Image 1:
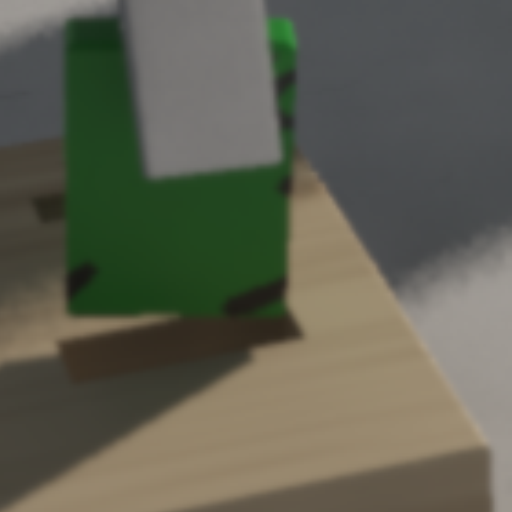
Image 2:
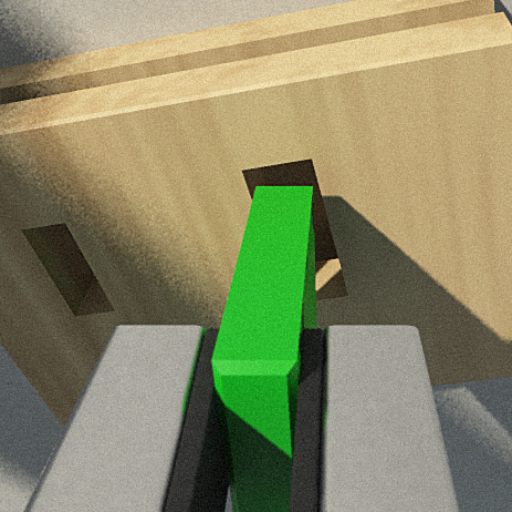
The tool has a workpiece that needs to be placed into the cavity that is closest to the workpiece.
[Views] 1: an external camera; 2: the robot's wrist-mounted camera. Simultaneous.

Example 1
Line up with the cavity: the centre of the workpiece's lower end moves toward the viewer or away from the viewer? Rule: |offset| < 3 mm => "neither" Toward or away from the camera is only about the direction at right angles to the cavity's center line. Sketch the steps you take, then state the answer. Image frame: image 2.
Image 2: leading end at (288, 256), cavity at (298, 237)
Image 1: leading end at (175, 303), cavity at (180, 339)
Let g be the gap along the axis, d the offset away from image 2's camera, and s the offset to the right in image 2
s ≈ -1.0 mm
In image 2 it looks 2.3 mm out along the axis: 0.64 g + 0.77 d + 0.01 s = 2.3
In image 1 it looks -0.1 mm across the axis (right is positive): -0.99 d - 0.13 s = -0.1
Solving: g = 3.3 mm, d = 0.2 mm
Answer: neither
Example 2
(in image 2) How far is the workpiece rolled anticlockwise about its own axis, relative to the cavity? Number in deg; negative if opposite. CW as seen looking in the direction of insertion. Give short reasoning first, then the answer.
Across its leading end, its midline runs from (268, 256) to (309, 256)
Matched to the cavity, that would run from (269, 259) to (308, 253)
So it's rolled about 11° clockwise
Answer: -11
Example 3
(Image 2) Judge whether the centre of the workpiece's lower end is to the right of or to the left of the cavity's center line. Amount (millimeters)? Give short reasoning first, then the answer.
Leading end at (288, 256), cavity at (298, 237)
Gap along the axis ≈ 3.3 mm
Pushed straight in, it lands at (290, 238)
Its miss has a component of 7.8 px to the left
Scale that way ≈ 8.07 px/mm
Offset = 7.8 / 8.07 = 1.0 mm
Answer: 1.0 mm left
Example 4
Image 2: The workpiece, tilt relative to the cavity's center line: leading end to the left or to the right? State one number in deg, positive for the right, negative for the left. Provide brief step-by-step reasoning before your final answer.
Leading end at (288, 256)
20 mm back along its center line: (271, 384)
If it were straight, that would be at (272, 399)
The difference has a component of 2.5 px to the left
At about 10.83 px/mm, that's 2.5 / 10.83 = 0.2 mm
Its tail end leans asin(0.2 / 20) = 1° that way, so its leading end points to the right
Answer: 1
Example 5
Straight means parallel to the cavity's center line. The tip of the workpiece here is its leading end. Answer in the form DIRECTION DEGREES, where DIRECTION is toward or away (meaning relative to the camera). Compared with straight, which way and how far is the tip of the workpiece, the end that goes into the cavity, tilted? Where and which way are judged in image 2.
away 6
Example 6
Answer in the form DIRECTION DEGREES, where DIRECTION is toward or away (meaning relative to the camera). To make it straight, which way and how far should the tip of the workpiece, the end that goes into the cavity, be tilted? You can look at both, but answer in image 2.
toward 6
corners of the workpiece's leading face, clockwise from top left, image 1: (73, 291), (274, 290), (278, 316), (74, 317)
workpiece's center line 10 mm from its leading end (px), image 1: (177, 208)
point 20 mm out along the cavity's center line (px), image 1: (161, 148)
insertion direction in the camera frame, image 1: [0.02, 0.86, 0.51]
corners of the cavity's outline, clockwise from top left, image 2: (241, 170), (311, 158), (348, 296), (287, 304)
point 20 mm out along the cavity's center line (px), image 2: (286, 369)
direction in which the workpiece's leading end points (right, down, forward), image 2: [0.00, -0.48, 0.88]
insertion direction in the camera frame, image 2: [0.00, -0.57, 0.82]
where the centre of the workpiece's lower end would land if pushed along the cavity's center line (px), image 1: (178, 334)
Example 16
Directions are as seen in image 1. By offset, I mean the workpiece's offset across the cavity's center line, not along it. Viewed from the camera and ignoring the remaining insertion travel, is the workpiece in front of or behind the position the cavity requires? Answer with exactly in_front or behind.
behind
